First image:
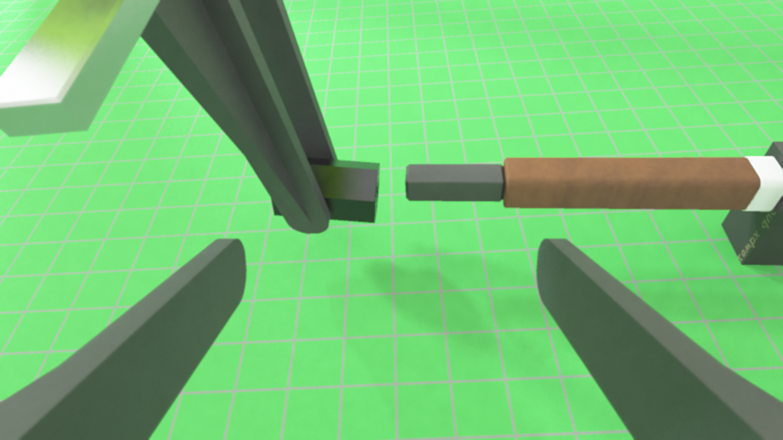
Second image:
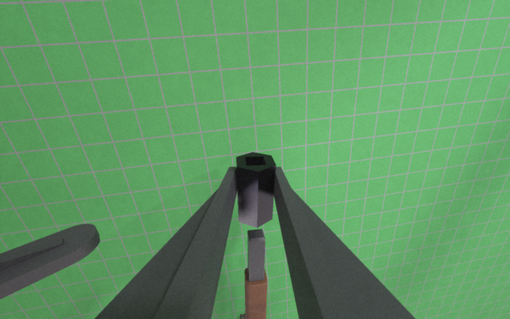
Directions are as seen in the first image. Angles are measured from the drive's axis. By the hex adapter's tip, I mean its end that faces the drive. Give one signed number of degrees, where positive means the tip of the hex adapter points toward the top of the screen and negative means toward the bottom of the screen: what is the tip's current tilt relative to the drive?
-4

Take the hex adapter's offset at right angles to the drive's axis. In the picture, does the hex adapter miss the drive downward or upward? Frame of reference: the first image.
It misses downward in the picture.

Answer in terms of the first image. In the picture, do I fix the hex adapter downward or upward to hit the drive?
Fix it upward in the picture.

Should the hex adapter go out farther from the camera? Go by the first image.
No

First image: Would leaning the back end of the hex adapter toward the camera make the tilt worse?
Yes

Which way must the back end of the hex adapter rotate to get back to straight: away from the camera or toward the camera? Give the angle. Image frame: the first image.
Away from the camera, 5°

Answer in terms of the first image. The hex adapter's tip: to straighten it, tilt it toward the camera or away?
Toward, by 5°.
